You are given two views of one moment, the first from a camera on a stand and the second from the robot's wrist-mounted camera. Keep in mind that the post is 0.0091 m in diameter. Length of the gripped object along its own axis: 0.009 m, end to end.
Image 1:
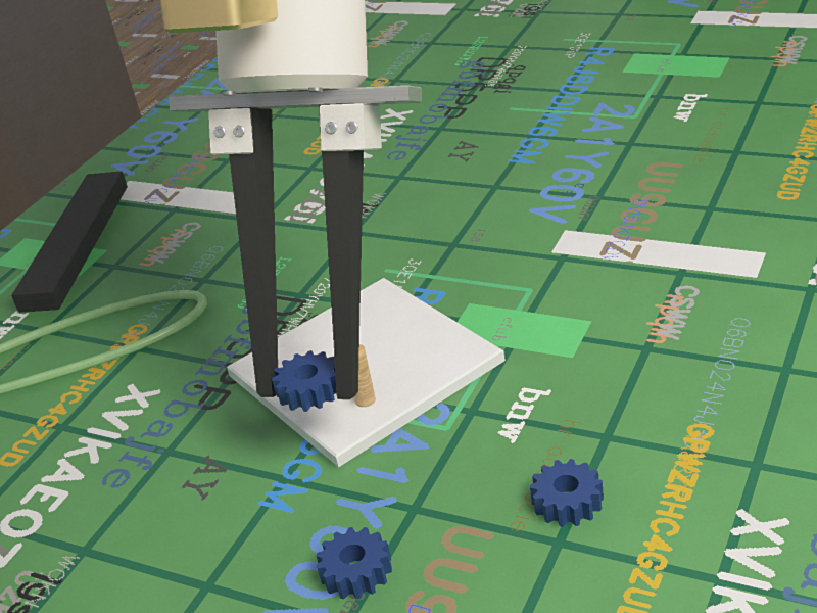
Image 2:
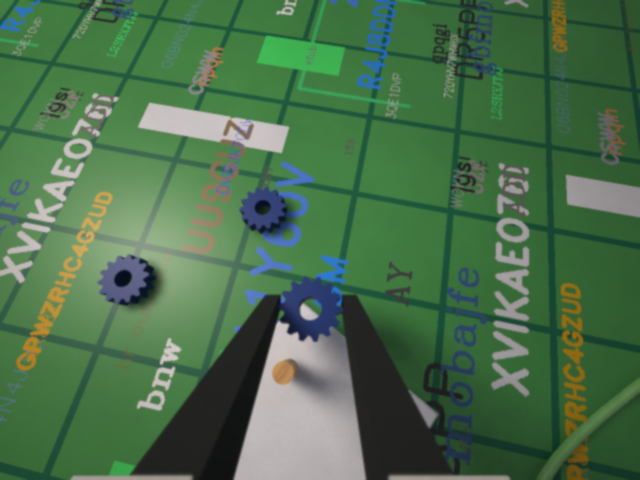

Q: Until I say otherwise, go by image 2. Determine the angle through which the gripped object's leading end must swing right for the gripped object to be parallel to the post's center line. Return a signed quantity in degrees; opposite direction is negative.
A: 0
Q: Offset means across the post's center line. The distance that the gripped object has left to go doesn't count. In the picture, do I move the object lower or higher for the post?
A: Move it lower in the picture.
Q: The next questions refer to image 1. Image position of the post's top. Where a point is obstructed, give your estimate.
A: (354, 350)
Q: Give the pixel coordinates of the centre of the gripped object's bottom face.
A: (310, 389)
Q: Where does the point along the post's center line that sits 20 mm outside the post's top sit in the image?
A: (345, 311)
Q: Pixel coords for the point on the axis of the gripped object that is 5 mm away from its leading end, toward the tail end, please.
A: (307, 379)
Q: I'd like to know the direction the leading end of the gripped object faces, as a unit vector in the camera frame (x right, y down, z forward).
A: [0.14, 0.80, 0.58]
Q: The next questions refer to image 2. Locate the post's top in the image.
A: (282, 372)
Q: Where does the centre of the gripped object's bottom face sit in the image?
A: (311, 310)
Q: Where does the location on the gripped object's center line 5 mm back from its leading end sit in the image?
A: (310, 308)
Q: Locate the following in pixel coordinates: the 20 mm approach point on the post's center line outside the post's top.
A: (276, 377)
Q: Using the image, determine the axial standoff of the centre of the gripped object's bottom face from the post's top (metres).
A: 0.0003
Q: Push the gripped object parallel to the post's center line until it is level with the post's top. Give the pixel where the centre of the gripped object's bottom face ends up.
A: (311, 310)
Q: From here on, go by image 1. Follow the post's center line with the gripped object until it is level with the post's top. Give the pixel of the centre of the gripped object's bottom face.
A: (310, 389)
